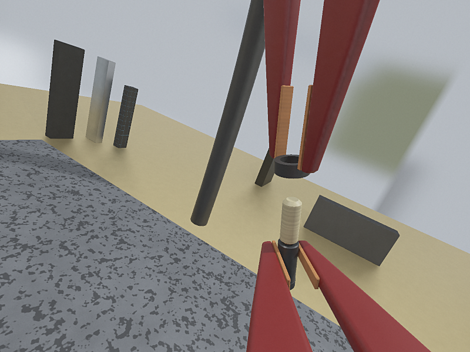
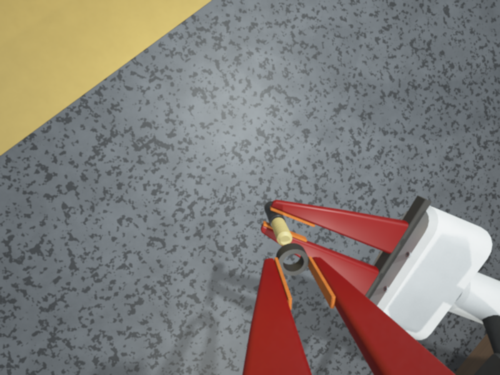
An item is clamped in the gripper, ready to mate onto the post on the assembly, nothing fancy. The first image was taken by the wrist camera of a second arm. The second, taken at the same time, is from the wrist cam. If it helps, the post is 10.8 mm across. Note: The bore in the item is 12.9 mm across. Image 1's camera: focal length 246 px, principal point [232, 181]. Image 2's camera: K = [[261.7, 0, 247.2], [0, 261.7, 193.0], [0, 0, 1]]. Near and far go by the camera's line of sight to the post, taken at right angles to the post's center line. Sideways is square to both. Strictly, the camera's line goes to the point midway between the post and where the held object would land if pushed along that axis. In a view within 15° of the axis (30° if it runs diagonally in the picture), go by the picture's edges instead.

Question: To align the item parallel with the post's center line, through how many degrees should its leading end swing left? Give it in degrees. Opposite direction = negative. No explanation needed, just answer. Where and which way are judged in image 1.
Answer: 2
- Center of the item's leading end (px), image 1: [291, 172]
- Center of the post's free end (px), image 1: [292, 199]
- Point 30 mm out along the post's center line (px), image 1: [297, 147]
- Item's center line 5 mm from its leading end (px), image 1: [292, 163]
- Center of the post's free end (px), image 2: [285, 240]
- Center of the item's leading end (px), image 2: [290, 255]
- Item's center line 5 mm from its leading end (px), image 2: [292, 260]
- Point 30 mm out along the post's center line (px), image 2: [296, 264]
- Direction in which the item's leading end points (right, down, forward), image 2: [-0.08, -0.36, 0.93]
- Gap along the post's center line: 16.5 mm
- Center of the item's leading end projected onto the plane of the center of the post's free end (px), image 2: [285, 243]
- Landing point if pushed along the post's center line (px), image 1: [289, 200]
